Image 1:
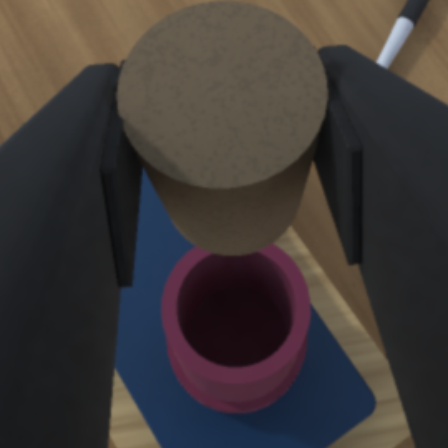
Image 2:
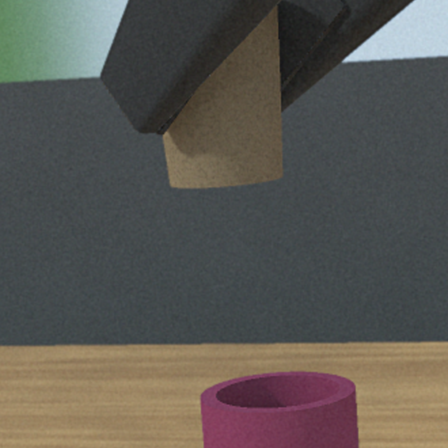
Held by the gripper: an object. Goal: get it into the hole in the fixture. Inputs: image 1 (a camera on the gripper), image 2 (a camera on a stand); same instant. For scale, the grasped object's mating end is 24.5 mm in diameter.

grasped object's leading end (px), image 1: (233, 189)
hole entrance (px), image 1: (236, 305)
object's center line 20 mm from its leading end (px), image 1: (227, 140)
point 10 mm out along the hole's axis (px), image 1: (236, 295)
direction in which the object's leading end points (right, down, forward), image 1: [0.00, 0.41, 0.91]
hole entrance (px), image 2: (278, 390)
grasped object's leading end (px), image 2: (226, 180)
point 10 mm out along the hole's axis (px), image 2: (274, 341)
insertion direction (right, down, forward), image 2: [0.06, 0.99, 0.14]
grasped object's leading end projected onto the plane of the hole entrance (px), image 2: (241, 384)
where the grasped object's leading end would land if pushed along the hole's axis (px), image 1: (234, 257)
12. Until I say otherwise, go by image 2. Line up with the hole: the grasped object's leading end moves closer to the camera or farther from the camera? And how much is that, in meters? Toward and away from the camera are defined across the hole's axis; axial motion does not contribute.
0.0074 m closer
